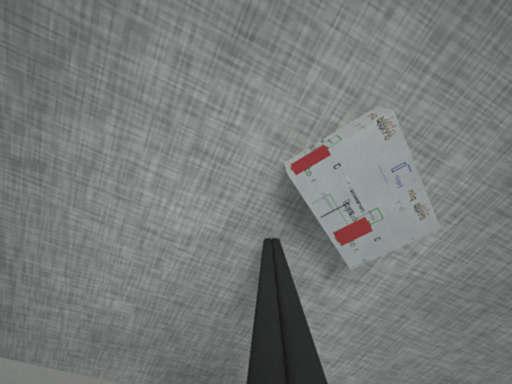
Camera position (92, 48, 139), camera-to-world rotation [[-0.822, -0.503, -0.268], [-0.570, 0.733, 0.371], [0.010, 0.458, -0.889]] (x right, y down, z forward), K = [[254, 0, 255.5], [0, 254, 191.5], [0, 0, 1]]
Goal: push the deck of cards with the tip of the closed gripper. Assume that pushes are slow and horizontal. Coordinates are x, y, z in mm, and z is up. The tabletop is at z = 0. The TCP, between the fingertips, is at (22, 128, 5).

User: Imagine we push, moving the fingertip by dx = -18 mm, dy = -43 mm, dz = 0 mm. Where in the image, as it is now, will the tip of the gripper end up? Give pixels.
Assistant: (335, 208)

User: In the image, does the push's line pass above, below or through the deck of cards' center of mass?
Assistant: Through it

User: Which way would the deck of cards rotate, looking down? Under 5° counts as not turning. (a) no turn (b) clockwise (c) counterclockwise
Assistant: a
